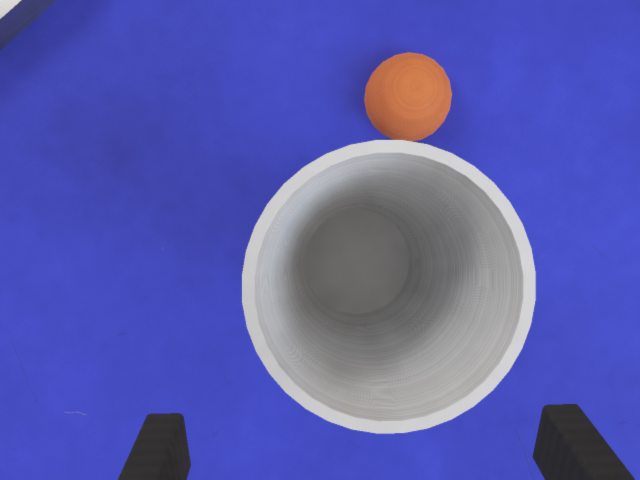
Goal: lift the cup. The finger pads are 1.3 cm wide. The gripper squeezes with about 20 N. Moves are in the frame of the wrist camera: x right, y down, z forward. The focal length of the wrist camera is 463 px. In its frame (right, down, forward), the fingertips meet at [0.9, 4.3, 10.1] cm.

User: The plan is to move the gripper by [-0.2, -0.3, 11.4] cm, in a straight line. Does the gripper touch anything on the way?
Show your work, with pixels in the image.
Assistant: Path of the gripper's tip: [363, 435] to [336, 324]
Height above the table: 13.1 cm to 1.7 cm
After 3.0 cm, a finger hits the cup at [487, 390].
Answer: Yes
